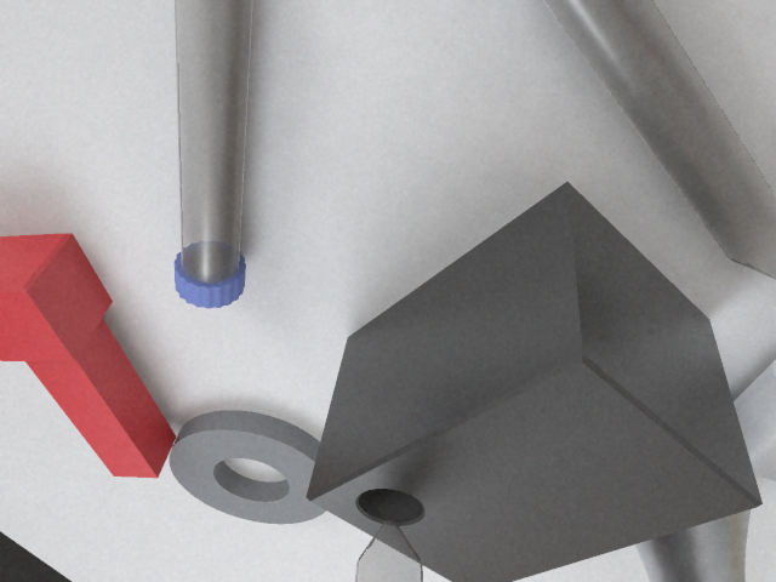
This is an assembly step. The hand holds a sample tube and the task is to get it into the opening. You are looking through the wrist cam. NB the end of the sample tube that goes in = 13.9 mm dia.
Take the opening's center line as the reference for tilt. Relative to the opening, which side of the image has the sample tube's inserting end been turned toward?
Left
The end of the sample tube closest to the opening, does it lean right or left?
It leans left.
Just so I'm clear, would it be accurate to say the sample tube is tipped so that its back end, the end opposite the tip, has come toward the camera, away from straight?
Yes
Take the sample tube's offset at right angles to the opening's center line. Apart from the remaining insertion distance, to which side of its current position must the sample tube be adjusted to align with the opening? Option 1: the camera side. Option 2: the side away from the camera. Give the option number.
1
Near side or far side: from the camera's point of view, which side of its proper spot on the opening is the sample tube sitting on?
Far side
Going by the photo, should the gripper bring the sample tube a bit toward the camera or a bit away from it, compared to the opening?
A bit toward the camera, 4 mm.
